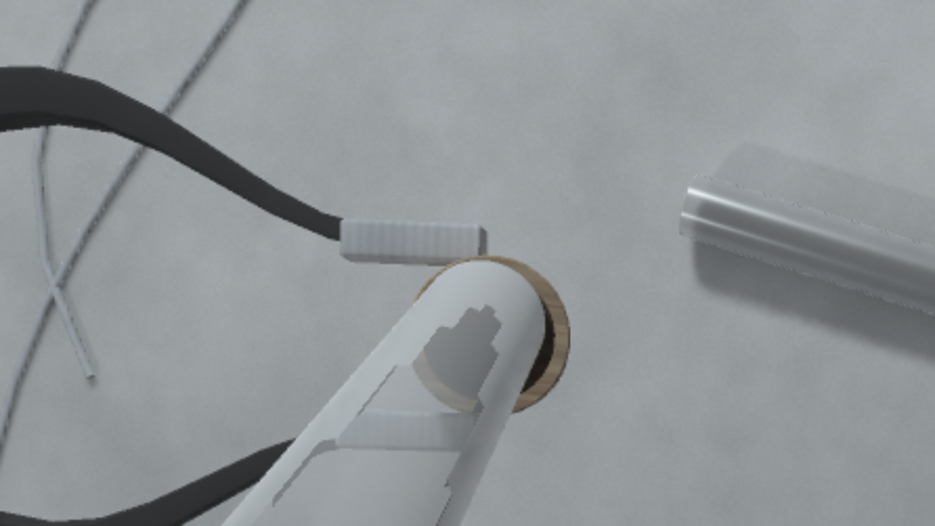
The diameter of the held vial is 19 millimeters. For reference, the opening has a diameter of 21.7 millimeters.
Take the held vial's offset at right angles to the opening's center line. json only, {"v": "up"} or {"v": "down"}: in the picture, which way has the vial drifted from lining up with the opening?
{"v": "up"}

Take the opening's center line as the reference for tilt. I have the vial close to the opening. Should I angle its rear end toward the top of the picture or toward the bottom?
Top

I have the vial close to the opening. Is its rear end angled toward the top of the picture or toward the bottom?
Bottom

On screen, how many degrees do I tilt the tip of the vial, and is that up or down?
15°, down

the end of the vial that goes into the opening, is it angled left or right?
right

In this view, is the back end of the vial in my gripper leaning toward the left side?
Yes

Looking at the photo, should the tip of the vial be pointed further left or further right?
It should be pointed further left.
